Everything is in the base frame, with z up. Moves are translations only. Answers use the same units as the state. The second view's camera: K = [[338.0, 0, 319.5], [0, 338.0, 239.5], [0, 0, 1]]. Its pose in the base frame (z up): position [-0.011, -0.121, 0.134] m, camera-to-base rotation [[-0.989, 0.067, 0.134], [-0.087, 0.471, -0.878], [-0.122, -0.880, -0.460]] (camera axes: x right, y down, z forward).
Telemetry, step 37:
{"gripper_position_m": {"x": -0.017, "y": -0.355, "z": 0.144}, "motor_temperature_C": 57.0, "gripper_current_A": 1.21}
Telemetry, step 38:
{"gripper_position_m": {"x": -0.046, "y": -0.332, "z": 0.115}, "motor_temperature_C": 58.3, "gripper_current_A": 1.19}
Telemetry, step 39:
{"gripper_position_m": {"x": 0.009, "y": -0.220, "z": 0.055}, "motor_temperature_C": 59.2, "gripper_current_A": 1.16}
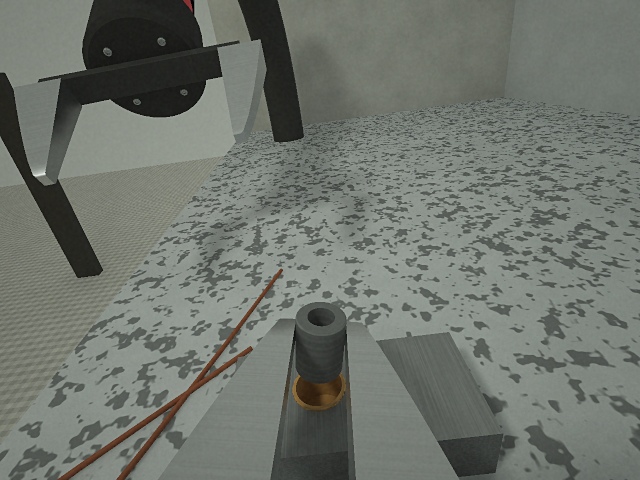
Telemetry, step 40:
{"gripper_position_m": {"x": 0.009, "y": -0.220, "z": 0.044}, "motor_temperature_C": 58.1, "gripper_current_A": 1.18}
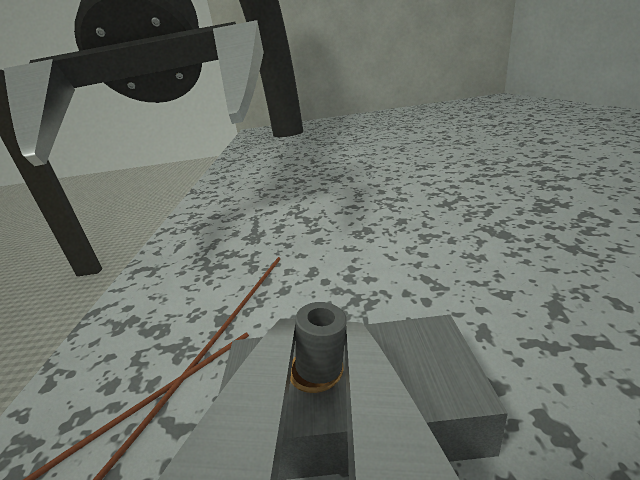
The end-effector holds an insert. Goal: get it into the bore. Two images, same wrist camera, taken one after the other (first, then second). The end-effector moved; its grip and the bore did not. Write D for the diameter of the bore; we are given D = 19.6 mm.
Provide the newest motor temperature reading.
58.1 C
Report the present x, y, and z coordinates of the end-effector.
{"x": 0.009, "y": -0.220, "z": 0.044}
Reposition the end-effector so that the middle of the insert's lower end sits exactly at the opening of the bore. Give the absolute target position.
{"x": 0.011, "y": -0.220, "z": 0.042}
